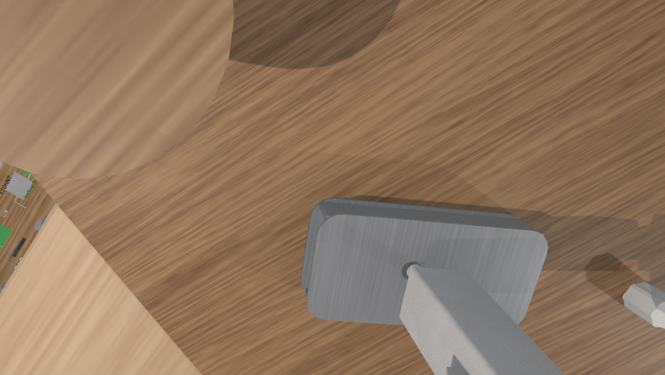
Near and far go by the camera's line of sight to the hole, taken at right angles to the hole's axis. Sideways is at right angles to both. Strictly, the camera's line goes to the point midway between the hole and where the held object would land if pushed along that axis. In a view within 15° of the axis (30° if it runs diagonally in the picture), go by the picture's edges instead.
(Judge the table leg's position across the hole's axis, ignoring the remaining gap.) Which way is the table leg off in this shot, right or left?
It's off to the right.
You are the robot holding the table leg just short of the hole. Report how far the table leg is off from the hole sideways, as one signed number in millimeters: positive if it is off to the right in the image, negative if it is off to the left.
+1.1 mm
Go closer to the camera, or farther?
Farther.
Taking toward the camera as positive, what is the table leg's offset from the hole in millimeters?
1.3 mm
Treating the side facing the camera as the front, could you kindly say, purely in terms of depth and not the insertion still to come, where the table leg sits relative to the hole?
In front of it
